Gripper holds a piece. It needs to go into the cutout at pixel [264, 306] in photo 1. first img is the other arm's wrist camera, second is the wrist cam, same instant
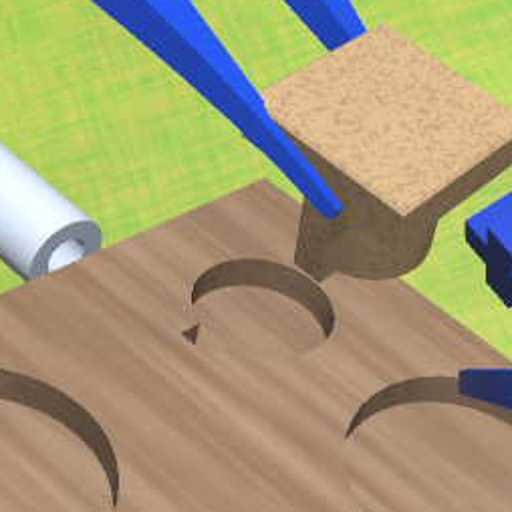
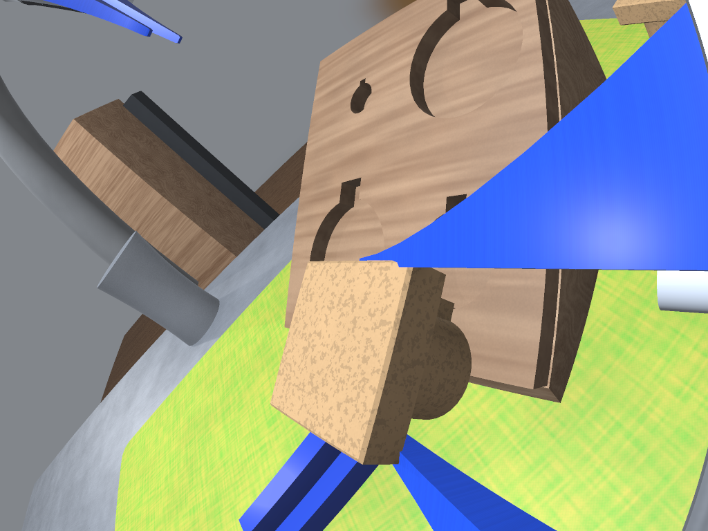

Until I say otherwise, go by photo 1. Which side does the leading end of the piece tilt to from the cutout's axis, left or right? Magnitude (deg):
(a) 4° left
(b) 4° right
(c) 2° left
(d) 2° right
b

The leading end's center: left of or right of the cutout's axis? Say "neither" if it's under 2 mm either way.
Right

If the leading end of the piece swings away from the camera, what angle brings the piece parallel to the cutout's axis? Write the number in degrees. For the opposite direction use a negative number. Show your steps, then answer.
If it were straight, the piece would be seen about 54° from end-on
It's seen about 44° from end-on
Its rear end leans 54 - 44 = 10° closer to the camera, so its leading end points farther from the camera
Final answer: -10

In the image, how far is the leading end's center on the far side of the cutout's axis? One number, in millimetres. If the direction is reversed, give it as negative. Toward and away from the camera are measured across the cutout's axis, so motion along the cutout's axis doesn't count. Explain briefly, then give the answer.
Photo 1: leading end at (366, 232), cutout at (264, 306)
Photo 2: leading end at (430, 368), cutout at (451, 259)
Let g be the gap along the axis, d the offset away from photo 1's camera, and s the offset to the right in photo 1
s ≈ 20.7 mm
In photo 1 it looks 27.8 mm out along the axis: 0.75 g + 0.66 d - 0.03 s = 27.8
In photo 2 it looks -1.9 mm out along the axis: 0.64 g - 0.51 d + 0.58 s = -1.9
Solving: g = 6.6 mm, d = 35.6 mm
Final answer: 35.6
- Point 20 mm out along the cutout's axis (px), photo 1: (280, 248)
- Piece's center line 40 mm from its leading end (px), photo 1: (389, 127)
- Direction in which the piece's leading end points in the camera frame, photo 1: [-0.20, 0.65, 0.73]
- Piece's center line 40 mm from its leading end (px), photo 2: (344, 349)
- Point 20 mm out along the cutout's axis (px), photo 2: (415, 251)
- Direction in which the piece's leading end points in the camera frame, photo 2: [0.76, 0.30, 0.57]
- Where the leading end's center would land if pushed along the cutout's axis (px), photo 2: (442, 367)
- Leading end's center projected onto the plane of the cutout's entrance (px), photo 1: (360, 249)
